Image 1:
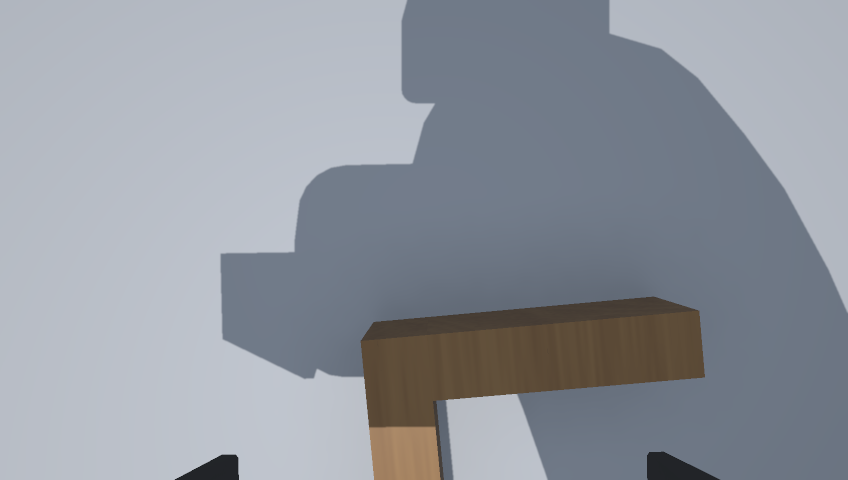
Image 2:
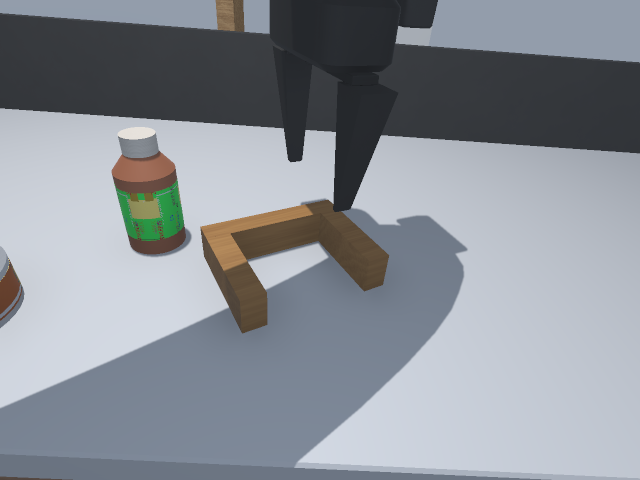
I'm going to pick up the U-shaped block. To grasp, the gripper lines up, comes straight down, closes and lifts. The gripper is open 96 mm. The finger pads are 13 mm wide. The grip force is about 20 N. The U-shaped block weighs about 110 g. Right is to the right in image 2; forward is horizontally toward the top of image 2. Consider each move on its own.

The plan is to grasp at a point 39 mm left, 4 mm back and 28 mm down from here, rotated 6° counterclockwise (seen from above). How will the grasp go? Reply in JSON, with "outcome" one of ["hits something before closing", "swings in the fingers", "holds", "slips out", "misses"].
{"outcome": "misses"}

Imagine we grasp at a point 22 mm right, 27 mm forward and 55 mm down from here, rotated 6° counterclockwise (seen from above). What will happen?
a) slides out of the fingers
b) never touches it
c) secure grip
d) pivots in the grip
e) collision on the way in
e

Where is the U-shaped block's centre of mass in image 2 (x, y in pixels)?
(286, 248)
